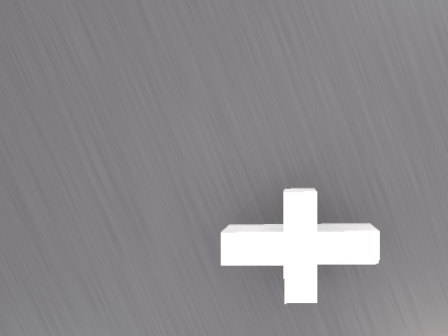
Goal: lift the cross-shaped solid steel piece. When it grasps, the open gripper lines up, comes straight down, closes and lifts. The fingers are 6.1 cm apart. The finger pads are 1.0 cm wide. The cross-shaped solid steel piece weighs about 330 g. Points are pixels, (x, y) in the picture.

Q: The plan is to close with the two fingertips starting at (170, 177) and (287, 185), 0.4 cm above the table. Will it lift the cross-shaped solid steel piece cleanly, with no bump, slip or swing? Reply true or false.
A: false
